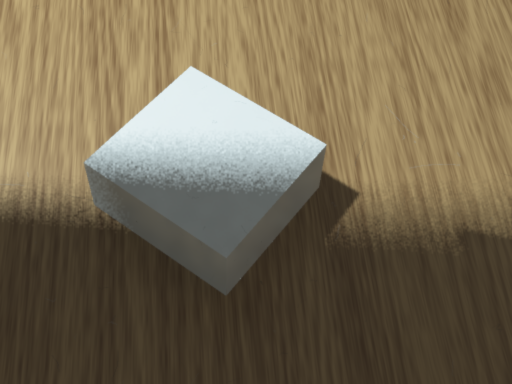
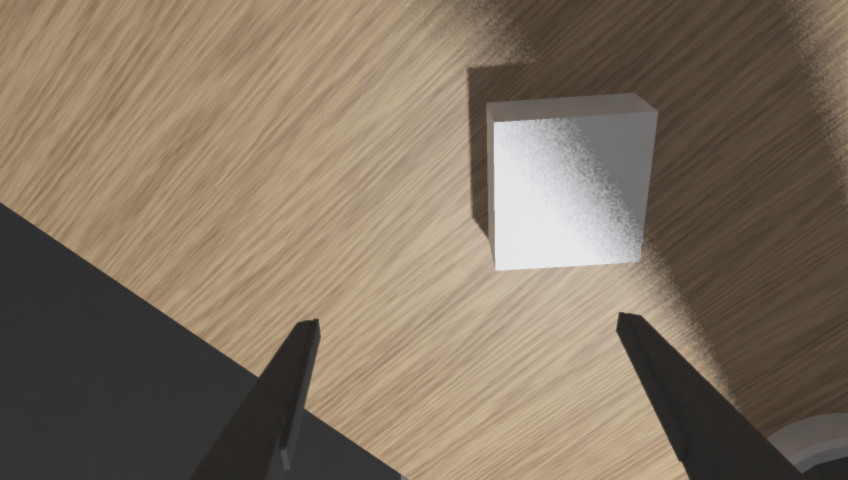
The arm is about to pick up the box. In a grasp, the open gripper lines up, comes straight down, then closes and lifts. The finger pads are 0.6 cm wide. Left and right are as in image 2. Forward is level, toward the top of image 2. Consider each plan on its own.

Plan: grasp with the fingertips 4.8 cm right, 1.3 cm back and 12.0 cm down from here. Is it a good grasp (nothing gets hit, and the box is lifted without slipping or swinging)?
Yes.

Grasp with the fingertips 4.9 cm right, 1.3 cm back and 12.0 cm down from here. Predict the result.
It's held firmly, and lifts cleanly.

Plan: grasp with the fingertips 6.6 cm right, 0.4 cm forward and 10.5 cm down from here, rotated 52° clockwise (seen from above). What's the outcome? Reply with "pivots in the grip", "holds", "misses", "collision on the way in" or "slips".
slips

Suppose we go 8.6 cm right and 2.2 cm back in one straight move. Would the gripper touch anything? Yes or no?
No

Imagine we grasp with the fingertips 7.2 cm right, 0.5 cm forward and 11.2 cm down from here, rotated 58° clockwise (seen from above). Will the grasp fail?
Yes

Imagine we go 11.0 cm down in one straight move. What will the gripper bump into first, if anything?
The box

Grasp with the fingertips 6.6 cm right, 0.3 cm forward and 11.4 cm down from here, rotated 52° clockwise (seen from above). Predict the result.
It slips out as the fingers close.

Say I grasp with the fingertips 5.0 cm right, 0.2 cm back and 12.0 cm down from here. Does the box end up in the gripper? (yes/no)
yes

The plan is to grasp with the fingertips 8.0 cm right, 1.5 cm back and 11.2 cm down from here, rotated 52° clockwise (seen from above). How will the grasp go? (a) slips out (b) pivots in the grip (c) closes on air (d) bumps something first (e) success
d

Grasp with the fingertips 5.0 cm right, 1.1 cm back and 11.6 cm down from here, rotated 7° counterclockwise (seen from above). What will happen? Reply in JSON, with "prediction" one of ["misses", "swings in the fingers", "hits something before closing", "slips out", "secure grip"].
{"prediction": "secure grip"}

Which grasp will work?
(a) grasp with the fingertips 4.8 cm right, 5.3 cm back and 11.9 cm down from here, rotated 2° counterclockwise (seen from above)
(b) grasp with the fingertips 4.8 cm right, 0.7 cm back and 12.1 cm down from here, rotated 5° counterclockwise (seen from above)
(b)

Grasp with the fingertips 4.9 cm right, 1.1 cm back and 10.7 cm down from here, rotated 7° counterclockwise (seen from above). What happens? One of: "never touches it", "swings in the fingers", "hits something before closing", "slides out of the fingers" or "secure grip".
secure grip

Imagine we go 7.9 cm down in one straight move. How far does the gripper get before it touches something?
All the way

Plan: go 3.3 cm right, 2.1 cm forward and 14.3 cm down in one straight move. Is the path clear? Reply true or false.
false
